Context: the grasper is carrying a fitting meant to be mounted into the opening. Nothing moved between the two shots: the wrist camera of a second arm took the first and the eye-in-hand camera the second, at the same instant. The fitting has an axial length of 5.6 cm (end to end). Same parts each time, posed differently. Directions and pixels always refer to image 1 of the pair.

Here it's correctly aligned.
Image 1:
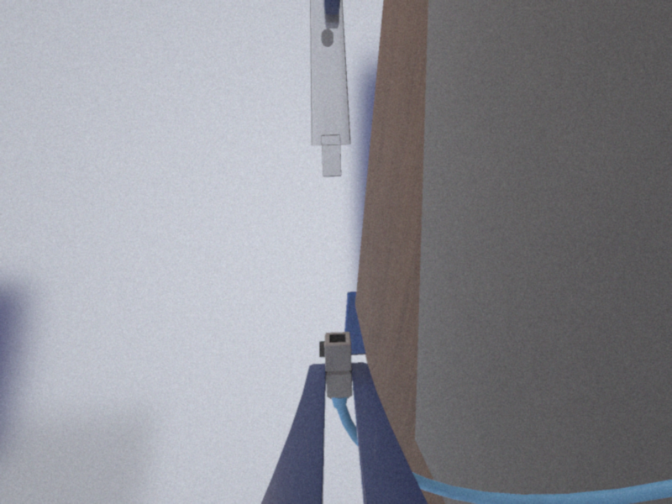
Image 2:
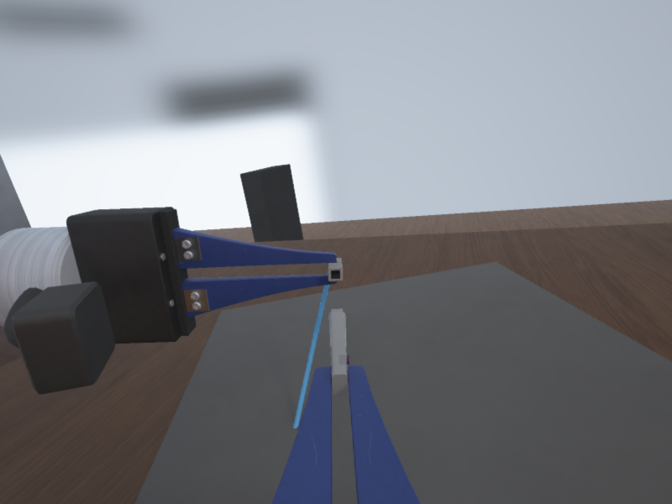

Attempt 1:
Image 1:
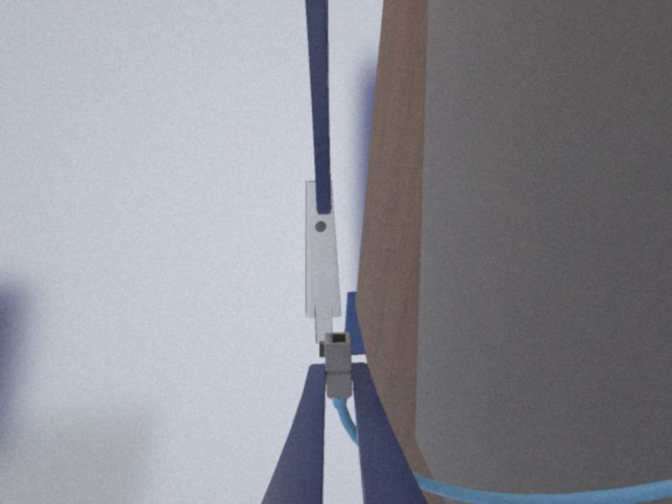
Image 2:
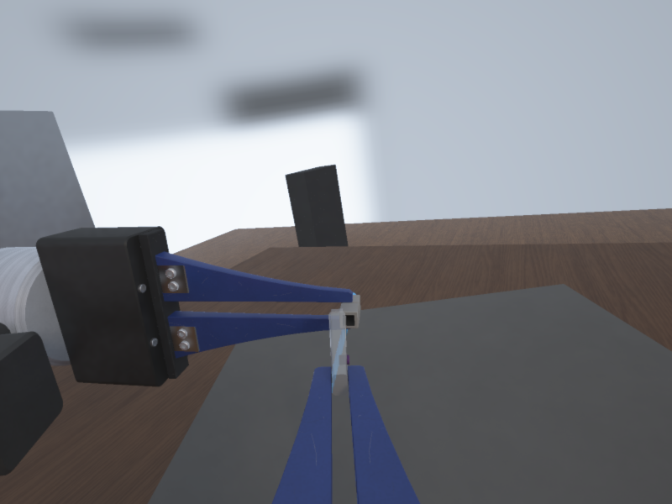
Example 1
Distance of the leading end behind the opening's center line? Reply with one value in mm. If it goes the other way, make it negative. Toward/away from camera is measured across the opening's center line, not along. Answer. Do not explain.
-5.5

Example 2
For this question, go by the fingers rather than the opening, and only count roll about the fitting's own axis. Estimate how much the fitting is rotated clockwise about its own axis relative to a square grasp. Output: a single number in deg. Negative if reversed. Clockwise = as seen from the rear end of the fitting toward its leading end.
0

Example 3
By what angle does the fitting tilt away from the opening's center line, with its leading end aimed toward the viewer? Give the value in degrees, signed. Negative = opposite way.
8

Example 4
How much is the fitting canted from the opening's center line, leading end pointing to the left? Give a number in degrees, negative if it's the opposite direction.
0

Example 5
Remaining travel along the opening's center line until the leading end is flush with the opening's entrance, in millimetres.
2.4 mm

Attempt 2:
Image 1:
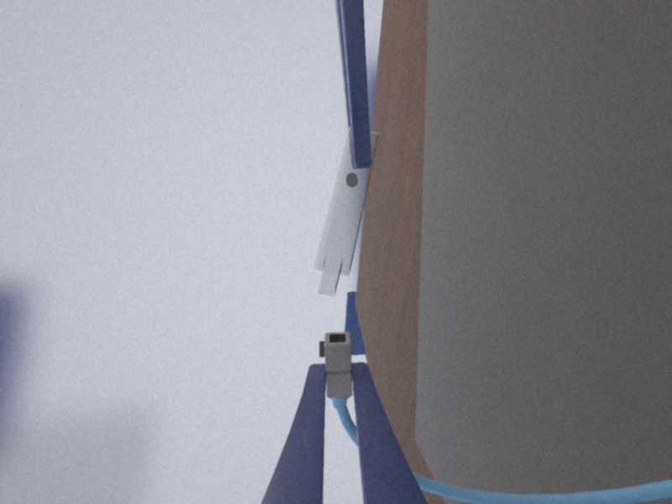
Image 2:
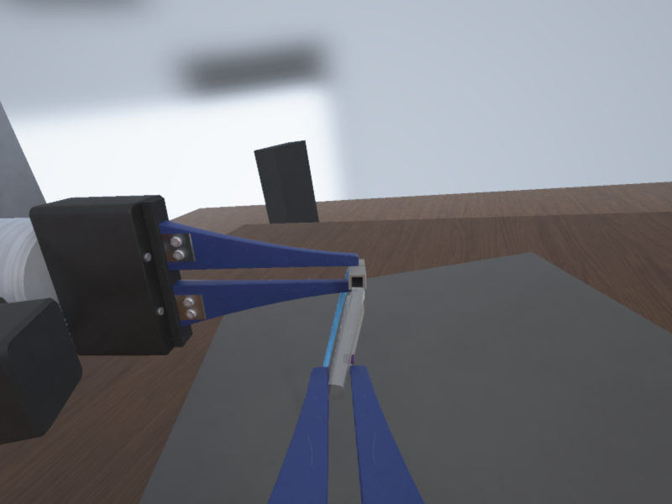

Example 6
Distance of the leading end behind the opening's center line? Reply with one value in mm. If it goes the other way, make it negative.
0.2

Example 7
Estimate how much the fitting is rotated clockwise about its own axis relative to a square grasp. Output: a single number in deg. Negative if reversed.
-2

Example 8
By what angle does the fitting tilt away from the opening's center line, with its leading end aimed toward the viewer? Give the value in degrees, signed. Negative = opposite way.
-11

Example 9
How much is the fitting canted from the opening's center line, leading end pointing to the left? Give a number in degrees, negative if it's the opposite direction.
13

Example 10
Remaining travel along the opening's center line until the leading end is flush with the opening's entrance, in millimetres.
19.3 mm
